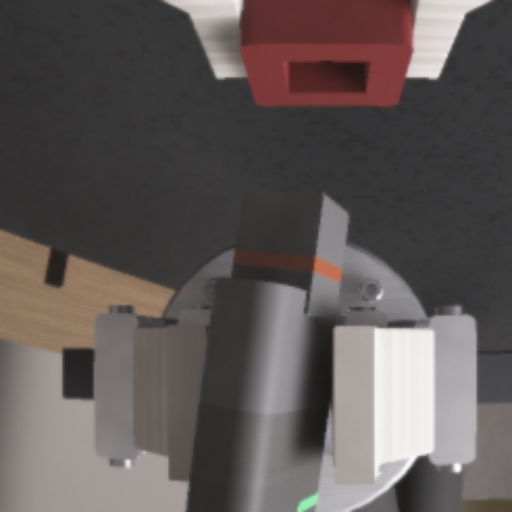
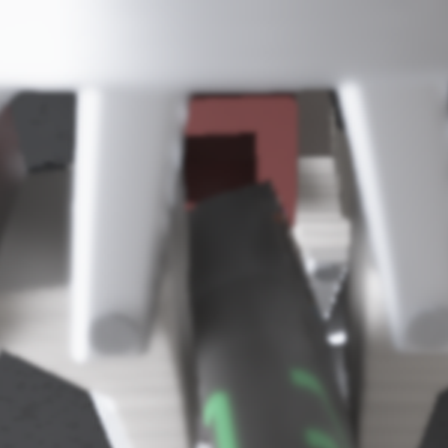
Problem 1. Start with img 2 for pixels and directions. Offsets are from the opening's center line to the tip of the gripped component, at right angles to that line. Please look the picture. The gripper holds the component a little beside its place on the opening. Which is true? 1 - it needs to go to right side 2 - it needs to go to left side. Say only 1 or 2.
2
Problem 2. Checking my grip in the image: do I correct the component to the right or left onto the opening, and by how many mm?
Left, 3.9 mm
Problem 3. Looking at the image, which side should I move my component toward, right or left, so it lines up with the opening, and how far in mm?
Left, 3.9 mm
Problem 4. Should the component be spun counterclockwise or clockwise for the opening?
Clockwise
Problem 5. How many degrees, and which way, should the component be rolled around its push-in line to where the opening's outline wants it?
18° clockwise.
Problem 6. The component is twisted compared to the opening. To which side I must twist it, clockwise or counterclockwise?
Clockwise
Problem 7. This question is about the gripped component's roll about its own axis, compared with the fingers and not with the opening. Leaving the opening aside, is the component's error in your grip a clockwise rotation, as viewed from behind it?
No
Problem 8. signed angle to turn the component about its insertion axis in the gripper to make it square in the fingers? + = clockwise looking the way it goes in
+18°
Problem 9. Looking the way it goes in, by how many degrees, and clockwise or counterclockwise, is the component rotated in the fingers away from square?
It's rotated 18° counterclockwise away from square.
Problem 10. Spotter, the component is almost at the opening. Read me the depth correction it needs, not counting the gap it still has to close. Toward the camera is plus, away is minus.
-1.9 mm
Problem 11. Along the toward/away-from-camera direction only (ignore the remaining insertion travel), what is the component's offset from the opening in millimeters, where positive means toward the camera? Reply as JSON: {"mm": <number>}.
{"mm": 1.9}
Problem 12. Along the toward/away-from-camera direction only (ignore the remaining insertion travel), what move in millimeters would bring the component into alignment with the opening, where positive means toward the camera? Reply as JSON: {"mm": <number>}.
{"mm": -1.9}
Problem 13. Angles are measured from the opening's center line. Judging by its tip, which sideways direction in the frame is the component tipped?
Left
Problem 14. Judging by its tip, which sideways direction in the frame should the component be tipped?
Right
